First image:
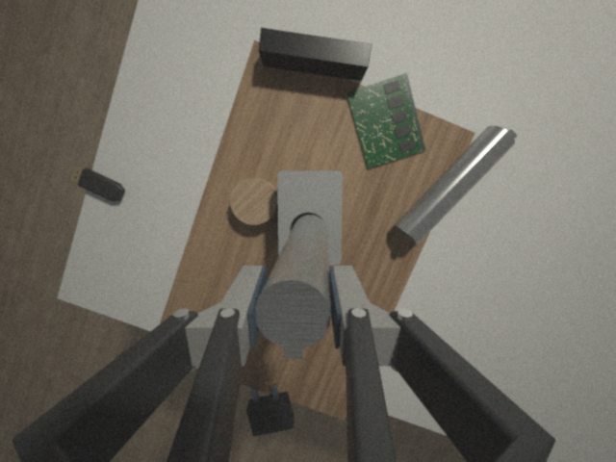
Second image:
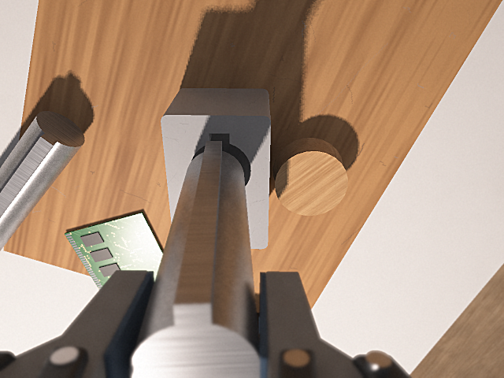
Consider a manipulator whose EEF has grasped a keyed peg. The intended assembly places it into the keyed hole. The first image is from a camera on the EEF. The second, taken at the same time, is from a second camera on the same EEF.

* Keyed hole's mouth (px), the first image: (308, 230)
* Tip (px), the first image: (310, 232)
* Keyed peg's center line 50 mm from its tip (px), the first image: (306, 252)
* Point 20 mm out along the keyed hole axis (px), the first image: (308, 234)
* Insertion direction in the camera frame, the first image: [0.00, -0.14, 0.99]
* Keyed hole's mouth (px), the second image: (220, 170)
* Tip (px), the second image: (215, 177)
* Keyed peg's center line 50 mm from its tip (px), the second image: (210, 224)
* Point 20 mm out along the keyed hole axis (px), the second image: (217, 189)
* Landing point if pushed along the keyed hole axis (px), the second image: (216, 170)
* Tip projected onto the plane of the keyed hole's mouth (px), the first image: (310, 230)

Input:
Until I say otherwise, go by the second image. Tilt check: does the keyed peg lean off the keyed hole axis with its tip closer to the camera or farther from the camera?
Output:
Farther

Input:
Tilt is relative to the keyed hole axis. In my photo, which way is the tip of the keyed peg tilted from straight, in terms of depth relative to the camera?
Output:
Away from the camera

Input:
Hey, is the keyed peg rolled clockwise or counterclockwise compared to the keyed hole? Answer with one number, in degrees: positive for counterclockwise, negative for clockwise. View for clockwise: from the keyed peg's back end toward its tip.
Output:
0

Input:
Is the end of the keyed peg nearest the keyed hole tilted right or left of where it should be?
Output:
left

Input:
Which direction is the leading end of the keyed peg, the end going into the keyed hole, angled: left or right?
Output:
left

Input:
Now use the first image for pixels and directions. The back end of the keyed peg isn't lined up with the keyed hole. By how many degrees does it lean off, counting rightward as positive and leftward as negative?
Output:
-4°
